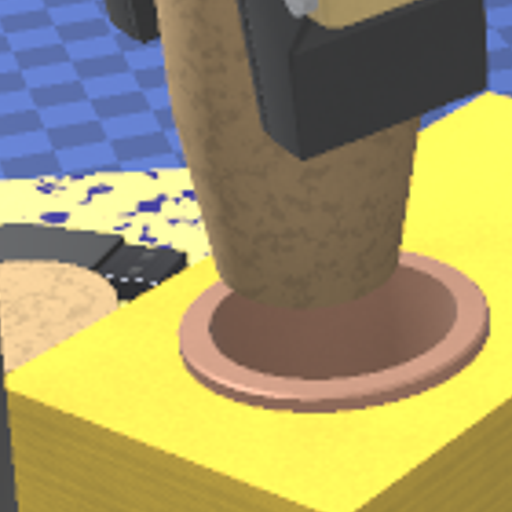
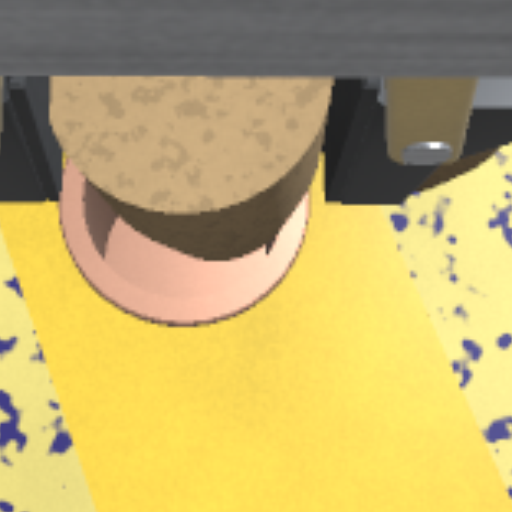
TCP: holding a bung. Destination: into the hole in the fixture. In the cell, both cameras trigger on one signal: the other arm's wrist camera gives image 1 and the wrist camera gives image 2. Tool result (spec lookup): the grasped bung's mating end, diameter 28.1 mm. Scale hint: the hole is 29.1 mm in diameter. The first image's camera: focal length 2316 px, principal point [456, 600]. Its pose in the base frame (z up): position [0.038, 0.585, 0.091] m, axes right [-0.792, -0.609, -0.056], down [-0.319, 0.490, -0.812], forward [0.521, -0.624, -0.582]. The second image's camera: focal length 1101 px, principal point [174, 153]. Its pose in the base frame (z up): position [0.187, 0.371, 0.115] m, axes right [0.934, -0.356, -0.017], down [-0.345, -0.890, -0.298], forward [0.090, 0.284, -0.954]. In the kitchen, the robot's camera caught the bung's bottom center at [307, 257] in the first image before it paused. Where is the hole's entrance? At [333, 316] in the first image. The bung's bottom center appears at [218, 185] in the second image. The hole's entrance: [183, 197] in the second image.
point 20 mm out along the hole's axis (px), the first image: [317, 158]
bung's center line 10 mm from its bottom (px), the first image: [302, 182]
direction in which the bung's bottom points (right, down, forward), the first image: [0.01, 0.76, 0.65]
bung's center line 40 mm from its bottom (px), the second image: [188, 79]
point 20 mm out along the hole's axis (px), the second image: [182, 155]
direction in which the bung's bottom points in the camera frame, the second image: [0.12, 0.30, 0.95]
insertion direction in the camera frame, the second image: [0.02, 0.30, 0.95]
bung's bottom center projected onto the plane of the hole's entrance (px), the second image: [217, 195]
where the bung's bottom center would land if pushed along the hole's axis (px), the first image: [312, 301]
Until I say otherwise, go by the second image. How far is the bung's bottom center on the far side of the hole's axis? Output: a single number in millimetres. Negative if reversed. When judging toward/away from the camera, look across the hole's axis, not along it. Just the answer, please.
0.3
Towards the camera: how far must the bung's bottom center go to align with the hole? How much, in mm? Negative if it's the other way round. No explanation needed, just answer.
0.3
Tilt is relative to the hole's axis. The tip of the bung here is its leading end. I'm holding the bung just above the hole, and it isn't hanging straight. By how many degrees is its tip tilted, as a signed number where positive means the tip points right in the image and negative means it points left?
6°
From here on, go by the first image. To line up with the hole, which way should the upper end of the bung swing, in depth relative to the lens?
Away from the lens
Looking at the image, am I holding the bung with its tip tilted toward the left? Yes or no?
Yes
